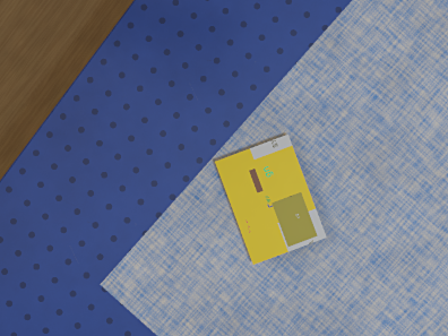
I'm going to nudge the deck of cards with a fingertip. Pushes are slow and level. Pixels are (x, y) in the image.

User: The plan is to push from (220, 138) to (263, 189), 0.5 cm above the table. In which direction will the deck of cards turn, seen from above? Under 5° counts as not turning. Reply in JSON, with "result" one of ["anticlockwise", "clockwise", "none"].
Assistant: {"result": "none"}
